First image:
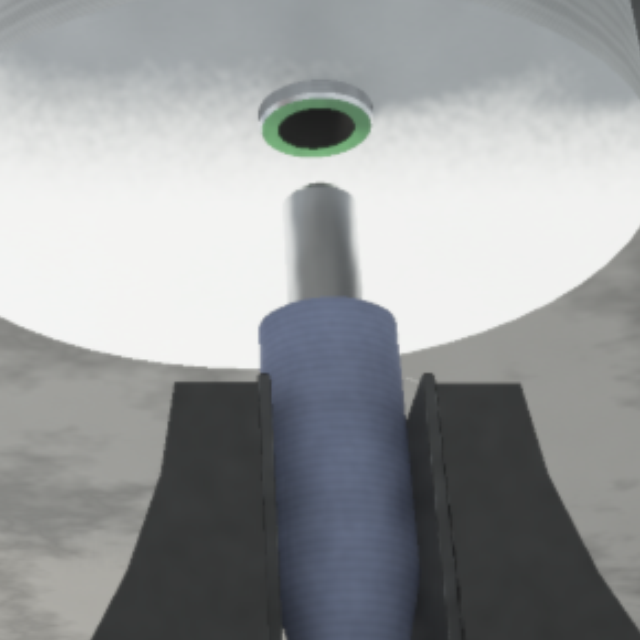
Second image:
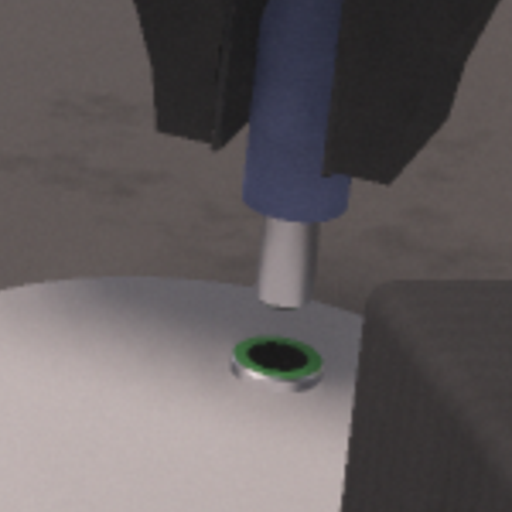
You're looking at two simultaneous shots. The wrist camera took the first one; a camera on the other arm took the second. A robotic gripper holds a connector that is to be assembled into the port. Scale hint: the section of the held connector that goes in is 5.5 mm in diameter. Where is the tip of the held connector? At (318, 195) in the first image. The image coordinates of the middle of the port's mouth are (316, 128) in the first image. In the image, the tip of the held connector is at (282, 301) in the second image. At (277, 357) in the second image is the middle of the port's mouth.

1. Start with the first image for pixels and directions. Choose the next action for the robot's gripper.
It's lined up and straight, so guide it straight in.

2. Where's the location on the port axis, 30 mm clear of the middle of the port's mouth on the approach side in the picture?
(341, 502)

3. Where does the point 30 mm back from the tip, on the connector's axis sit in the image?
(345, 592)

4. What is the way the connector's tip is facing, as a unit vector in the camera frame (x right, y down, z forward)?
[0.01, -0.85, 0.53]

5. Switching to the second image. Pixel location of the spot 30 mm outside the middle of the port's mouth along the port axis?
(310, 77)

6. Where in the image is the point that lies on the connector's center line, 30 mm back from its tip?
(316, 16)

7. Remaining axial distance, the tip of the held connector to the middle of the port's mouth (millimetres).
6.1 mm

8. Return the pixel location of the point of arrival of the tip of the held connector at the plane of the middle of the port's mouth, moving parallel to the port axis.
(276, 355)

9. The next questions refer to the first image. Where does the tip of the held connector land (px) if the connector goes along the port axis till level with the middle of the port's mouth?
(313, 127)
